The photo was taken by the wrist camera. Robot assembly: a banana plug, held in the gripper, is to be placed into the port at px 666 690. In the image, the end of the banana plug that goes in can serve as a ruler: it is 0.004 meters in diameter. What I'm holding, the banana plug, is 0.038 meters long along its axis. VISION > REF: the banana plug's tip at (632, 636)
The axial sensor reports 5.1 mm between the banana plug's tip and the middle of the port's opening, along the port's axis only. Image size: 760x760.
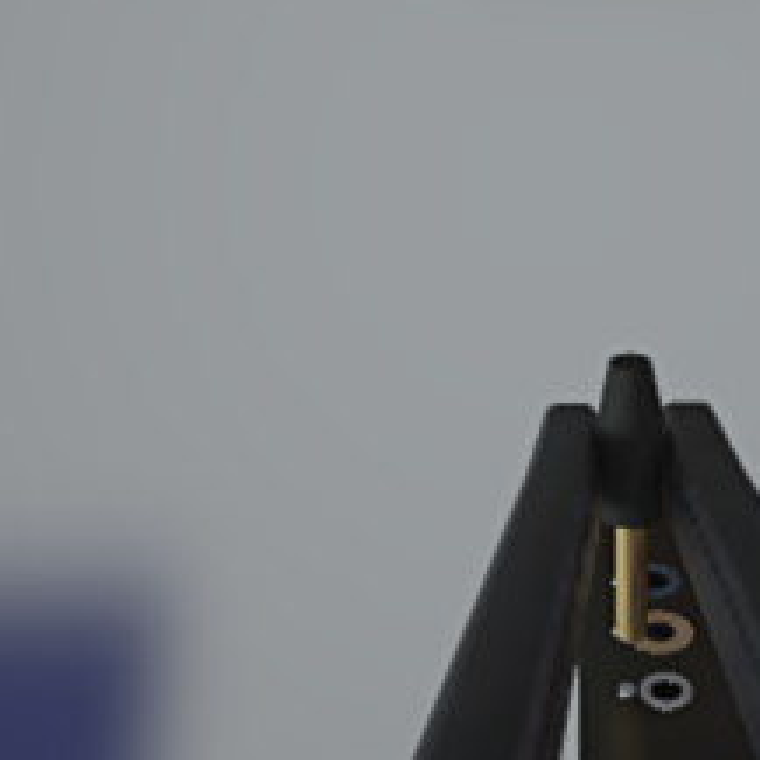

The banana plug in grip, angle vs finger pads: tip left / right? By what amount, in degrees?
0°
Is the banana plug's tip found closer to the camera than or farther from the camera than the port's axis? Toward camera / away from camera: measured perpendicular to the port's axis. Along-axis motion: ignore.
Farther
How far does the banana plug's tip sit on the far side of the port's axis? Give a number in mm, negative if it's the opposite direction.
4
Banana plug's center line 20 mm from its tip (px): (631, 497)
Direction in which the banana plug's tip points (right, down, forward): [0.03, 0.96, 0.27]
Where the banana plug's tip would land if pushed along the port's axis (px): (632, 670)
